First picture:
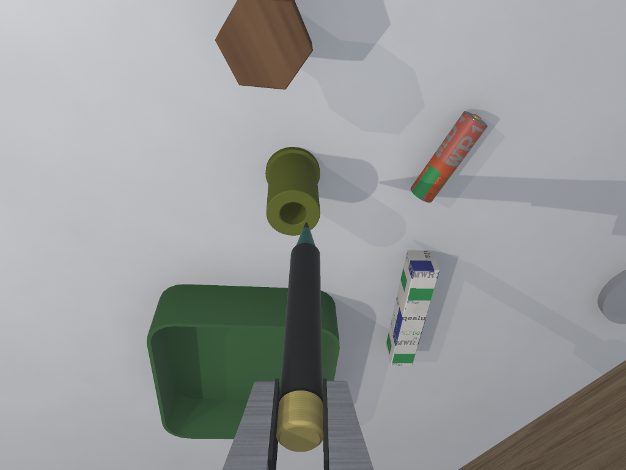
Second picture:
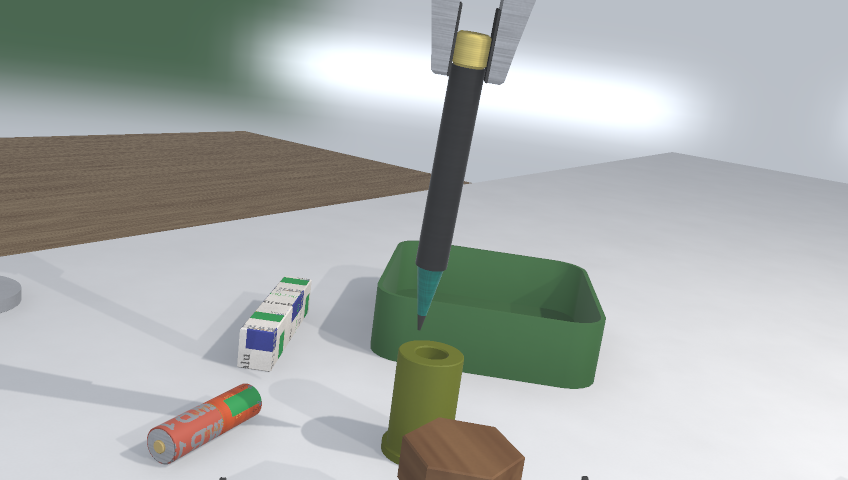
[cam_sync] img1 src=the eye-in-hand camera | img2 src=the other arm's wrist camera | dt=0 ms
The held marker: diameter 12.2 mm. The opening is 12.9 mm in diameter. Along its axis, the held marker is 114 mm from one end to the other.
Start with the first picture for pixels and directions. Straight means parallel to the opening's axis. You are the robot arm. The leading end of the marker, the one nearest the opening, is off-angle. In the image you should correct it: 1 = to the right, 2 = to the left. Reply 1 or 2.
2
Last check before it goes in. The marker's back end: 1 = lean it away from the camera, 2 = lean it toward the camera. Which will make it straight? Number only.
1
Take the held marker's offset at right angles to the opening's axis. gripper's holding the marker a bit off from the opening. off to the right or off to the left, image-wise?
to the right
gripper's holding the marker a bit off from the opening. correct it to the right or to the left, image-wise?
to the left
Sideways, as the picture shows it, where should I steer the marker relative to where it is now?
Further left
